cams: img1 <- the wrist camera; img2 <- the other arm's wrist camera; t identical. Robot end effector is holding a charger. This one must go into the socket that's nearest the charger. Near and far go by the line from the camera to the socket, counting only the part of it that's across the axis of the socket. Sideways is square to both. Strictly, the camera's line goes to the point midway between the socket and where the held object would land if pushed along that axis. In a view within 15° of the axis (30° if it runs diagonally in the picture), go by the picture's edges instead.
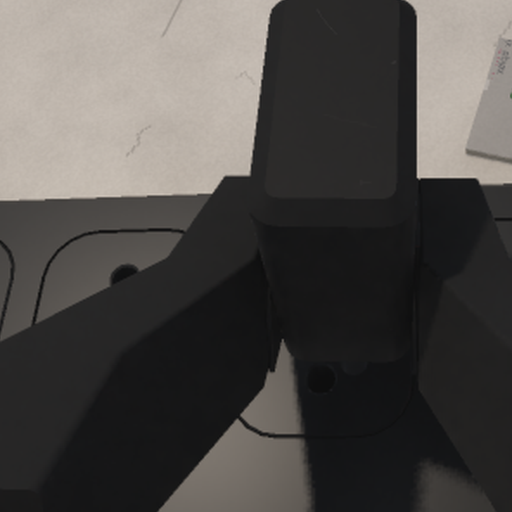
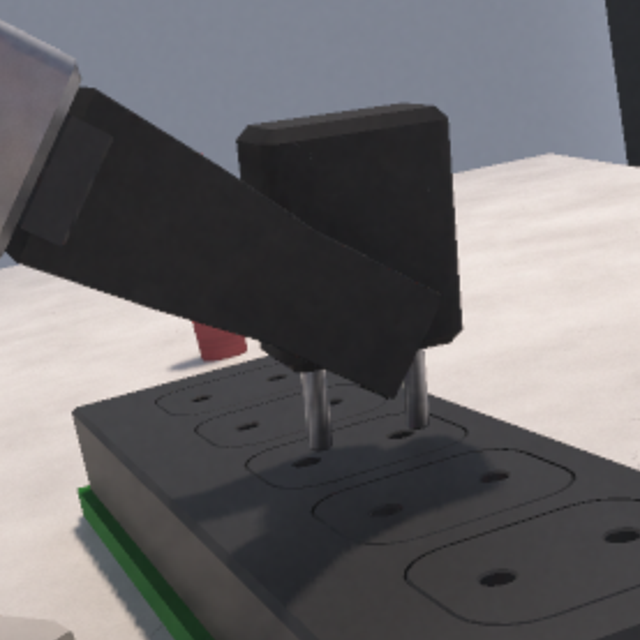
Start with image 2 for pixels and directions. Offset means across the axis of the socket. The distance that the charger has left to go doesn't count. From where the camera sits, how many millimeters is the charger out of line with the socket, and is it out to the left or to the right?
3.2 mm, to the right
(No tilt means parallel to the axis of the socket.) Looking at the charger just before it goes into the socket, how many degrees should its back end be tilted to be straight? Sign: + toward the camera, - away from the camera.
-3.4°
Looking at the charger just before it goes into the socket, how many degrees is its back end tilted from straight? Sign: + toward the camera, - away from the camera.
+3.4°
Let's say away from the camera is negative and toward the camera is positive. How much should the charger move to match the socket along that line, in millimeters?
-5.2 mm
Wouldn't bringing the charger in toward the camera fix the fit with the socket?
No
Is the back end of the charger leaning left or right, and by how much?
Right, 5.3°
